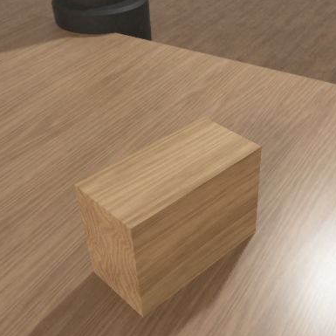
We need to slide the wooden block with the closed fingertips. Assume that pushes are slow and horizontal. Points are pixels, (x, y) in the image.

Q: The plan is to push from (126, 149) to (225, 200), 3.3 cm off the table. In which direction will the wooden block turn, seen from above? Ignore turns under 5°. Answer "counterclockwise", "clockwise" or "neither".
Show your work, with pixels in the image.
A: In the image, it goes mostly right.
The center of mass is at (175, 210). Projected to the push's height, it's at (174, 197).
The push's line passes above the center of mass.
Pushing right, above the center of mass, turns it clockwise.
Answer: clockwise
